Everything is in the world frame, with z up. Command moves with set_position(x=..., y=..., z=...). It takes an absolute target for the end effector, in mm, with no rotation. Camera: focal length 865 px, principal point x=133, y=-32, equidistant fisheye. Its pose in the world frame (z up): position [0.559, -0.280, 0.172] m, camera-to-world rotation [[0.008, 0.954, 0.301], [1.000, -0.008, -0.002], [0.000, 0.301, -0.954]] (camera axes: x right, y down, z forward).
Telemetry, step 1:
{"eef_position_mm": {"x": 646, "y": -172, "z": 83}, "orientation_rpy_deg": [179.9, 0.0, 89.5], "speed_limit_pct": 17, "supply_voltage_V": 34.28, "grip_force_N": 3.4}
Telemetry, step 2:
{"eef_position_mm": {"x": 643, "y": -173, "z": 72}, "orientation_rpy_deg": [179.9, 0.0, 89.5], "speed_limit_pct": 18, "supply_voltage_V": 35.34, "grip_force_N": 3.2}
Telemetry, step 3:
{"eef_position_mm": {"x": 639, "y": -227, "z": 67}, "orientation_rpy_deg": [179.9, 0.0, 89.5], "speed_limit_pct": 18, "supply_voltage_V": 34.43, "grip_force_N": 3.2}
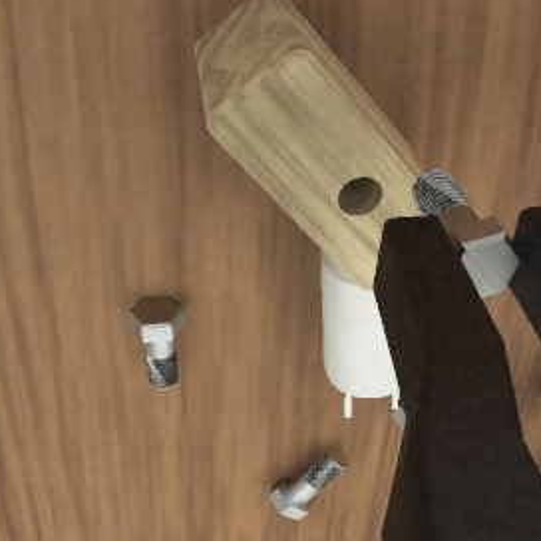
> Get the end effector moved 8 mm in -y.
set_position(x=639, y=-235, z=67)

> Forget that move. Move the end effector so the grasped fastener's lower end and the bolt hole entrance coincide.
set_position(x=648, y=-237, z=55)

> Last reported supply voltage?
34.43 V
